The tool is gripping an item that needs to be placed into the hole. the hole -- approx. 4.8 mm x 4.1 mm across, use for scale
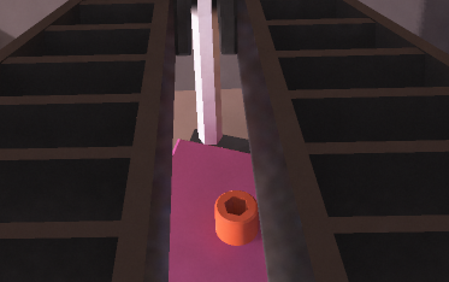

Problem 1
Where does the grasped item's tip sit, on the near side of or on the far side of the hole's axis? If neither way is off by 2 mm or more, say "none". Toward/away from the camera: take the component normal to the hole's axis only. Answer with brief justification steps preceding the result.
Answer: Tip at (210, 137), hole at (236, 205)
Gap along the axis ≈ 12.2 mm
Pushed straight in, it lands at (212, 183)
Its miss has a component of 22.9 px to the far side
Scale that way ≈ 4.16 px/mm
Offset = 22.9 / 4.16 = 5.5 mm
Final answer: Far side
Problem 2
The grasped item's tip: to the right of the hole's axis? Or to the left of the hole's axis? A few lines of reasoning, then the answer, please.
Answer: Tip at (210, 137), hole at (236, 205)
Gap along the axis ≈ 12.2 mm
Pushed straight in, it lands at (212, 183)
Its miss has a component of 23.3 px left
Scale that way ≈ 5.27 px/mm
Offset = 23.3 / 5.27 = 4.4 mm
Final answer: Left
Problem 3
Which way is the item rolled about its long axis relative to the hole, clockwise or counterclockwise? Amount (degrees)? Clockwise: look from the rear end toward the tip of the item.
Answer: Counterclockwise, 18°
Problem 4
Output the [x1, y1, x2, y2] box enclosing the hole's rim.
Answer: [224, 196, 248, 215]
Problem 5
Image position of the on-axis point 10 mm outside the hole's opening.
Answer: (235, 168)
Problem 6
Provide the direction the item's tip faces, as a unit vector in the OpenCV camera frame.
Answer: [0.06, 0.83, 0.56]
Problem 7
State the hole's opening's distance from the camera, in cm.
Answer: 16.3 cm
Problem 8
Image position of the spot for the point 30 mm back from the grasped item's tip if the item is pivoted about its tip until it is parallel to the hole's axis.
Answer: (205, 8)
